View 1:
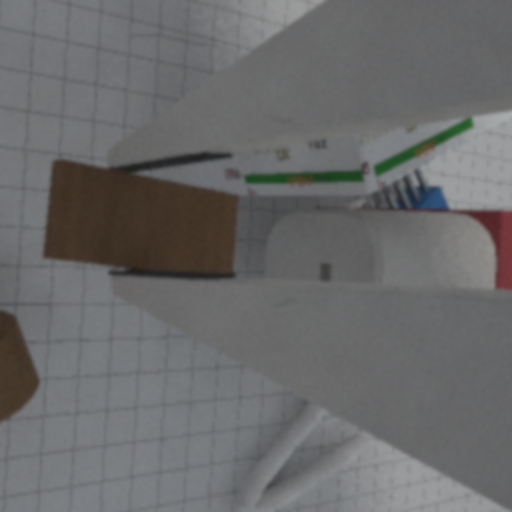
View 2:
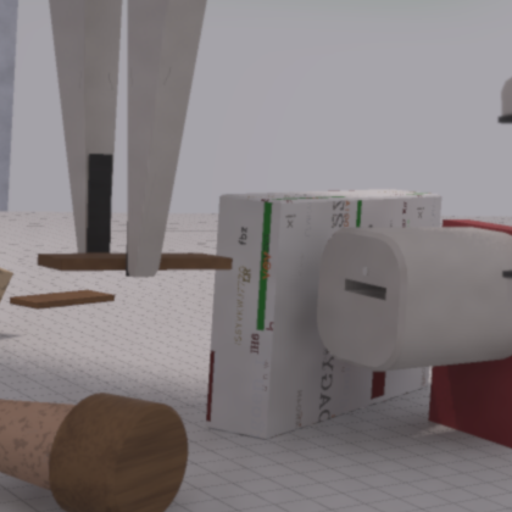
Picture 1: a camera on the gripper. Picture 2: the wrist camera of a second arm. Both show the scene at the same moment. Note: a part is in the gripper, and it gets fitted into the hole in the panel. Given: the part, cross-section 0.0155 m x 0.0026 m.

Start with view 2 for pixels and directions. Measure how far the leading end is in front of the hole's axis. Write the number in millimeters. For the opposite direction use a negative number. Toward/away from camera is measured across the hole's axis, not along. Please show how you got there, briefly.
View 2: leading end at (217, 261), hole at (365, 289)
View 1: leading end at (231, 237), hole at (324, 300)
Let g be the gap along the axis, d the offset away from view 2's camera, and s the offset downward in view 2
s ≈ -7.6 mm
In view 2 it looks 32.7 mm out along the axis: 0.79 g + 0.61 d + 0.01 s = 32.7
In view 1 it looks -12.5 mm across the axis (down is positive): -1.0 d - 0.01 s = -12.5
Solving: g = 31.8 mm, d = 12.6 mm
So: -12.6

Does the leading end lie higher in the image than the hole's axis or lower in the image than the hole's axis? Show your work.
Leading end at (217, 261), hole at (365, 289)
Gap along the axis ≈ 31.8 mm
Pushed straight in, it lands at (332, 258)
Its miss has a component of 31.8 px toward the top of the picture
Scale that way ≈ 4.19 px/mm
Offset = 31.8 / 4.19 = 7.6 mm
So: Higher

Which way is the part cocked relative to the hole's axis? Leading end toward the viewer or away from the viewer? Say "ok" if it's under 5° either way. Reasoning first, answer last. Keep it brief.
Leading end at (217, 261)
30 mm back along its center line: (85, 261)
If it were straight, that would be at (91, 264)
The difference has a component of 7.4 px away from the viewer
At about 2.19 px/mm, that's 7.4 / 2.19 = 3.4 mm
Its back end leans asin(3.4 / 30) = 7° that way, so its leading end points toward the viewer
So: Toward

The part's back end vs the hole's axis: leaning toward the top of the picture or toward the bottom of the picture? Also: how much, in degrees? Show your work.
Leading end at (217, 261)
30 mm back along its center line: (85, 261)
If it were straight, that would be at (91, 264)
The difference has a component of 2.7 px toward the top of the picture
At about 4.77 px/mm, that's 2.7 / 4.77 = 0.6 mm
Its back end leans asin(0.6 / 30) = 1° that way, so its leading end points toward the bottom of the picture
So: Up, 1°

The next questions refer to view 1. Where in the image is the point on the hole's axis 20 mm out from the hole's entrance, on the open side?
(255, 304)

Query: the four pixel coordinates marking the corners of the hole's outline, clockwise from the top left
(320, 262), (331, 264), (328, 339), (317, 336)

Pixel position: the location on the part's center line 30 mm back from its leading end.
(92, 215)

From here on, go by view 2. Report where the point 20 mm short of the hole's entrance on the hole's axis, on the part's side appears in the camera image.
(294, 292)

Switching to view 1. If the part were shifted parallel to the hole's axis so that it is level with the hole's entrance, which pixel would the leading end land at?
(347, 238)
